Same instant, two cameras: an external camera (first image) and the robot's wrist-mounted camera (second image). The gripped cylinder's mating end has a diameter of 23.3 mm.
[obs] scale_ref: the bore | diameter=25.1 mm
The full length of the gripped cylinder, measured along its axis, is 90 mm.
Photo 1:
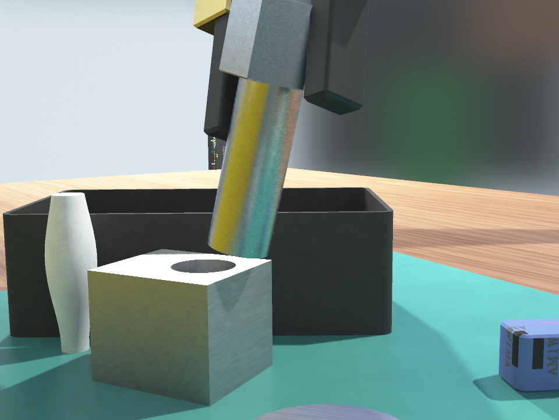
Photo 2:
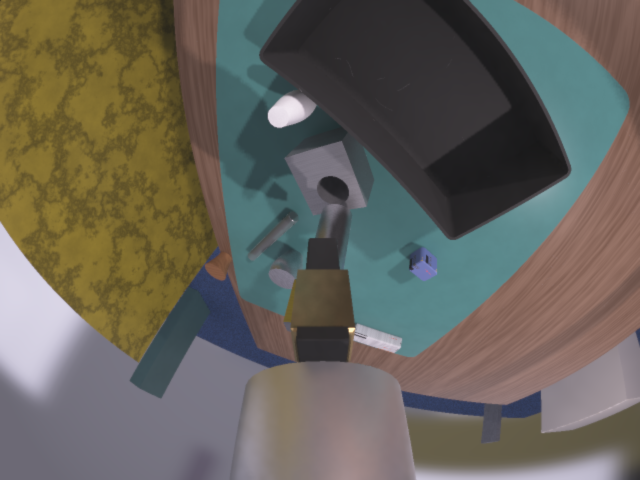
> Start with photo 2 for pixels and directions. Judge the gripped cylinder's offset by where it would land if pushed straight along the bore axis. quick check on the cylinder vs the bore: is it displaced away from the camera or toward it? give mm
away from the camera, 12.1 mm
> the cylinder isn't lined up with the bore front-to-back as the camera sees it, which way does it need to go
forward, toward the camera
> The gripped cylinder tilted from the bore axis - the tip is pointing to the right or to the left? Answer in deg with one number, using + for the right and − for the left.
-10
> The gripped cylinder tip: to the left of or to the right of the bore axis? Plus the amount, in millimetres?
10.5 mm right
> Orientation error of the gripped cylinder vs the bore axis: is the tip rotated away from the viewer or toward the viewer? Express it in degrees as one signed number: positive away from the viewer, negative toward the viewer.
-9
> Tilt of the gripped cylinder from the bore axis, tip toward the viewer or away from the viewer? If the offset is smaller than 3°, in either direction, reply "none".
Toward
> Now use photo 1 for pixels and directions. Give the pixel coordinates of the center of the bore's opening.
[203, 265]
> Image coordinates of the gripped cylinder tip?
[238, 247]
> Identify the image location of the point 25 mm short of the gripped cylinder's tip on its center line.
[251, 182]
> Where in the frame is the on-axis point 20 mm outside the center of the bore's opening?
[202, 214]
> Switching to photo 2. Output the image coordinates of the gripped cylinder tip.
[336, 214]
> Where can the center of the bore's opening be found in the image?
[332, 190]
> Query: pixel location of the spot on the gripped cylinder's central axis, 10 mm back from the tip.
[334, 224]
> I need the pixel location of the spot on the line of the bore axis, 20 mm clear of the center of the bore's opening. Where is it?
[324, 205]
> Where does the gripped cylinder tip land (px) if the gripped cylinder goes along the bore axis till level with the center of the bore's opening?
[339, 208]
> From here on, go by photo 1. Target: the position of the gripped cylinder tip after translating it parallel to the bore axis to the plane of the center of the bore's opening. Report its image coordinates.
[238, 270]
